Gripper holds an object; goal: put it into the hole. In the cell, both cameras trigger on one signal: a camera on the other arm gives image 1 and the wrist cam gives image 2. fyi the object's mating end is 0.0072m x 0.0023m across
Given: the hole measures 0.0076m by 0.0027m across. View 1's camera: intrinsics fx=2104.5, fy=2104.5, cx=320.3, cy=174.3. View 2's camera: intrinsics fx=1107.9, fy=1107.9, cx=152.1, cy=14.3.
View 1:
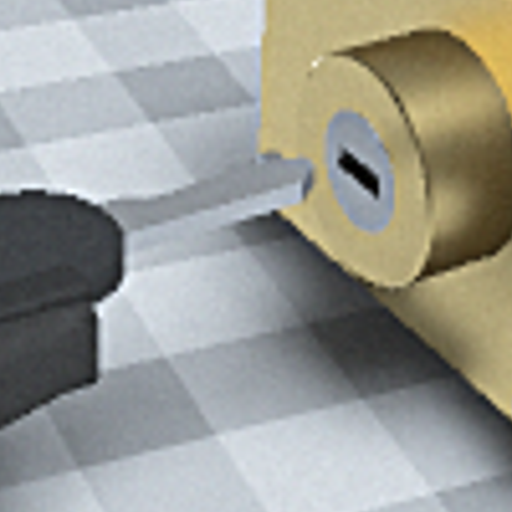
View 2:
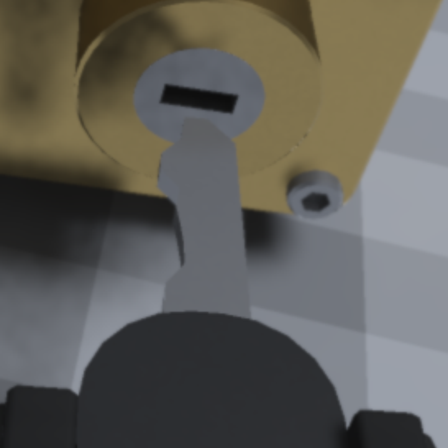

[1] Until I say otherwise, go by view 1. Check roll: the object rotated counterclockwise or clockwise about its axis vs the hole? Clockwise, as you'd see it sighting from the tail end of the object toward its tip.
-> counterclockwise
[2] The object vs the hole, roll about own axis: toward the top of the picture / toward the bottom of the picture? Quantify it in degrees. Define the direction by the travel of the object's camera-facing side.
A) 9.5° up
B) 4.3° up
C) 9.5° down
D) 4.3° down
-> B
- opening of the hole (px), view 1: [359, 171]
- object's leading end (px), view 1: [309, 170]
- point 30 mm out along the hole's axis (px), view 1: [99, 249]
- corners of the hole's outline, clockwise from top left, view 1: [339, 144], [380, 177], [379, 199], [338, 166]
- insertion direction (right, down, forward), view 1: [0.84, -0.25, 0.48]
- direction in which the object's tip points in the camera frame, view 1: [0.84, -0.25, 0.48]
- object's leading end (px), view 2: [194, 126]
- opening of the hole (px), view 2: [199, 98]
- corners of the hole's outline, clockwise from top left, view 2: [164, 83], [239, 94], [232, 114], [159, 103]
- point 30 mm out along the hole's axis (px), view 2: [213, 353]
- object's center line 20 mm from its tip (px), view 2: [202, 296]
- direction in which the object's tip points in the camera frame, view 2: [0.00, -0.61, 0.79]
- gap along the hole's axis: 6 mm
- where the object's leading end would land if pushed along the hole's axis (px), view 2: [192, 88]
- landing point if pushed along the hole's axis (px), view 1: [354, 156]
